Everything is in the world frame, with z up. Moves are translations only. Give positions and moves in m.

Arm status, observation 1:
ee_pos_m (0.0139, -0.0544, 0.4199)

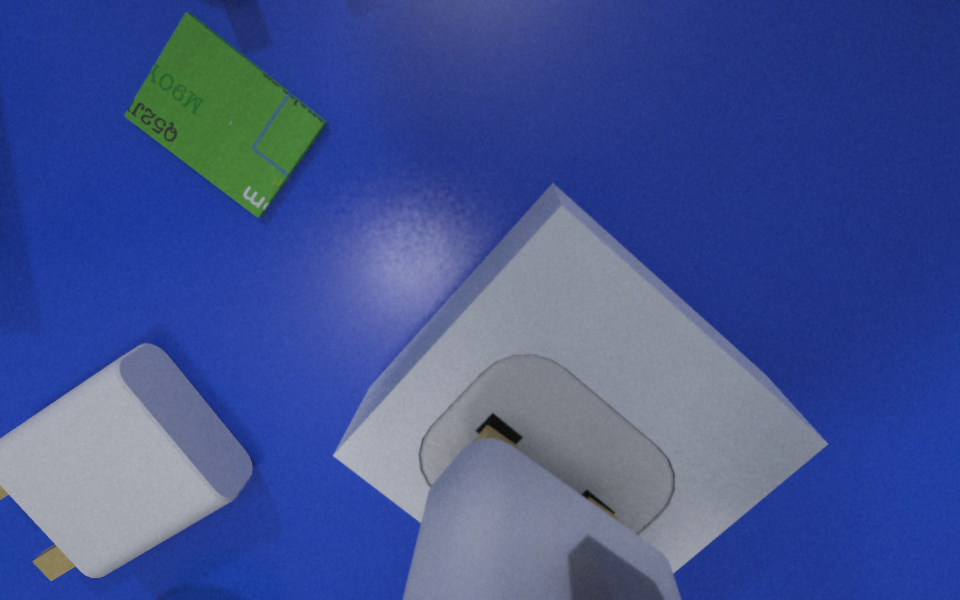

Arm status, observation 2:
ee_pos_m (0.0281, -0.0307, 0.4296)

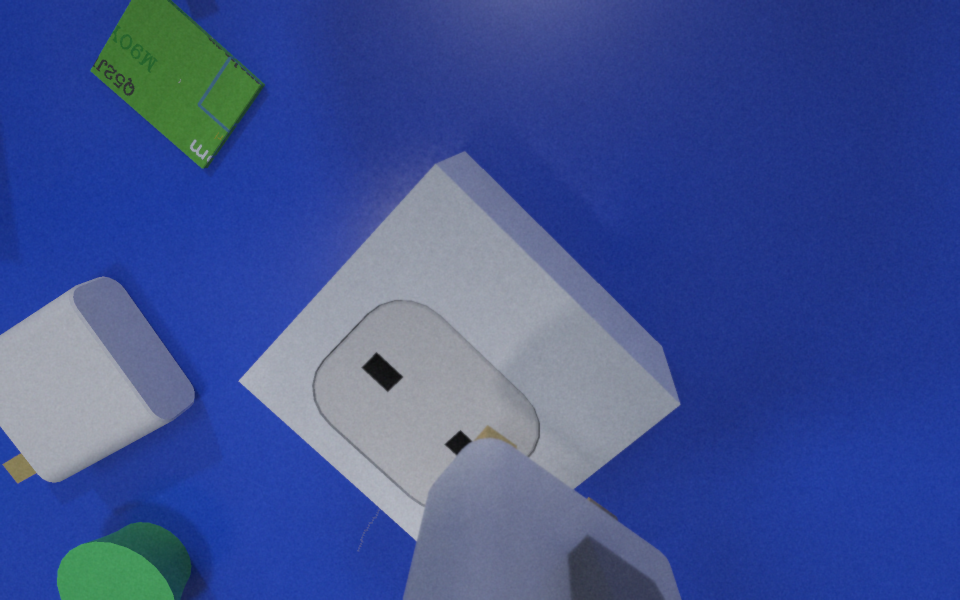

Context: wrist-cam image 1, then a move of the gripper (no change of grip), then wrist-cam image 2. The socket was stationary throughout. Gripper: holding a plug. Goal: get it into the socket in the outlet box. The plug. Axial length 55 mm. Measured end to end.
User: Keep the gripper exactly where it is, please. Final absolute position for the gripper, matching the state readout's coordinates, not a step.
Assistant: (0.0281, -0.0307, 0.4296)
